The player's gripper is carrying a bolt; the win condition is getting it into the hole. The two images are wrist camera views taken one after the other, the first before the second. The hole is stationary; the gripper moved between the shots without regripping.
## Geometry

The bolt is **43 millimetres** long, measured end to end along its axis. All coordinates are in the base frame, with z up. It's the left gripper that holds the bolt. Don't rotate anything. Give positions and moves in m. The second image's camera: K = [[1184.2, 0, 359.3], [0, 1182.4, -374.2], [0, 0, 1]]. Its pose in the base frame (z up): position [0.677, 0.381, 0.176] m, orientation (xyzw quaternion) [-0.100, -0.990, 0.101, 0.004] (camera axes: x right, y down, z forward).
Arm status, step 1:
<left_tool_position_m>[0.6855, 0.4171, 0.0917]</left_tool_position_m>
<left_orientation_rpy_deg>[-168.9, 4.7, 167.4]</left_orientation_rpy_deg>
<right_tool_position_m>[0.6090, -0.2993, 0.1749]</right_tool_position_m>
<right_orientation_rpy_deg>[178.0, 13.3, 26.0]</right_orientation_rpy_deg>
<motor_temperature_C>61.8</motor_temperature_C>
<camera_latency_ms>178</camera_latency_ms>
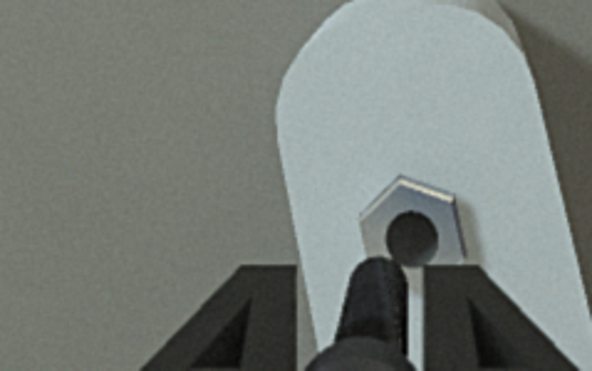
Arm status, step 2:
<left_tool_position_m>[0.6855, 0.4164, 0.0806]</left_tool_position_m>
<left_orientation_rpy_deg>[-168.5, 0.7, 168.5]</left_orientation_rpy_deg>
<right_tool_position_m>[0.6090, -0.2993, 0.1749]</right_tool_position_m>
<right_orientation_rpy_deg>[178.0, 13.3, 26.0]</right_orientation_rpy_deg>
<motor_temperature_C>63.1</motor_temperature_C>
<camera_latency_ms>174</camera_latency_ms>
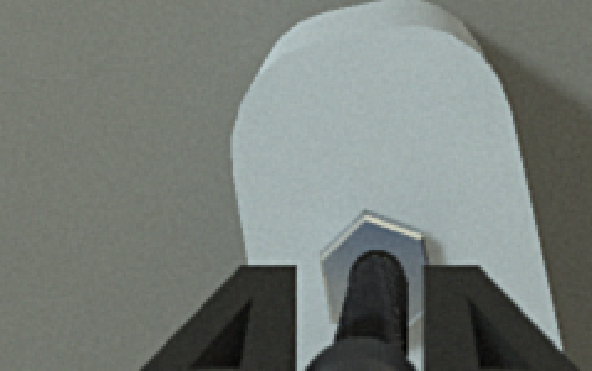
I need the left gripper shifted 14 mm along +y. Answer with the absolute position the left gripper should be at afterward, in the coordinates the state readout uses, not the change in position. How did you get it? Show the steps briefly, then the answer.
Now at [0.6855, 0.4164, 0.0806]
Move by [0.0000, 0.0140, 0.0000]
x: 0.6855 + 0.0000 = 0.6855
y: 0.4164 + 0.0140 = 0.4304
z: 0.0806 + 0.0000 = 0.0806
Final answer: [0.6855, 0.4304, 0.0806]
